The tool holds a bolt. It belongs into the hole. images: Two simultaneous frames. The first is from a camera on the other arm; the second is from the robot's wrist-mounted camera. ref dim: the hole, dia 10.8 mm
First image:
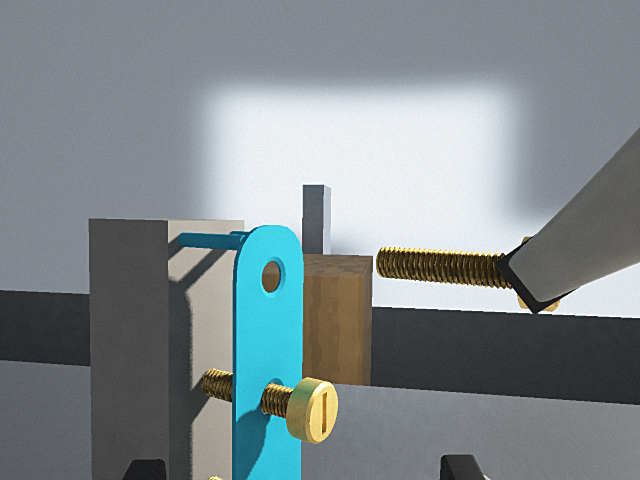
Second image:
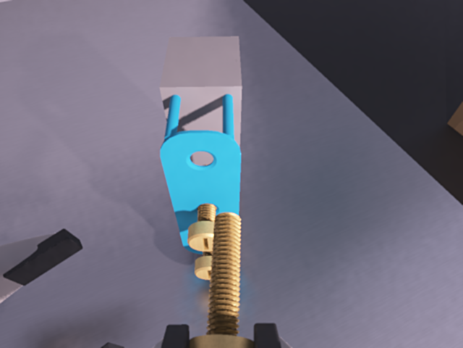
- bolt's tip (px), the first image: (382, 262)
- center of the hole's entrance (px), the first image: (273, 277)
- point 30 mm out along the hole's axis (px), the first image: (353, 285)
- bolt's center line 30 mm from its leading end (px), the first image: (479, 269)
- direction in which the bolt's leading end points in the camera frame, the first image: [-0.82, -0.04, 0.58]
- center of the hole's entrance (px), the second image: (201, 160)
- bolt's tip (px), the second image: (227, 218)
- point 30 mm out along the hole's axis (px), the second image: (198, 218)
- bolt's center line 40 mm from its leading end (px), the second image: (222, 336)
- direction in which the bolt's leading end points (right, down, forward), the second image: [0.03, -0.79, 0.62]
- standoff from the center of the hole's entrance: 34.2 mm
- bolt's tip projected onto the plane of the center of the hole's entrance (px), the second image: (226, 150)
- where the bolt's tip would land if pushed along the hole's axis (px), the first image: (293, 255)
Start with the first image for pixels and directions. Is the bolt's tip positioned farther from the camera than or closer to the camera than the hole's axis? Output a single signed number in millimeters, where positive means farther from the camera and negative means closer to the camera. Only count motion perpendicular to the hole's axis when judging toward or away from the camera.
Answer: 10.4
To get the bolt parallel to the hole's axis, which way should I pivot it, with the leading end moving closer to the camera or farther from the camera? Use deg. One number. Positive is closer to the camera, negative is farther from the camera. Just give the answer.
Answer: 2.7
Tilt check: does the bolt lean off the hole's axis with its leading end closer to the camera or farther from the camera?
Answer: farther
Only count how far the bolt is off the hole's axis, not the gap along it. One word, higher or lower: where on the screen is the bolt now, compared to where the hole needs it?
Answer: higher
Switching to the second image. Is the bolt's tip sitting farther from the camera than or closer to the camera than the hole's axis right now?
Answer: closer
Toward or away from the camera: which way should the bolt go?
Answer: Away from the camera
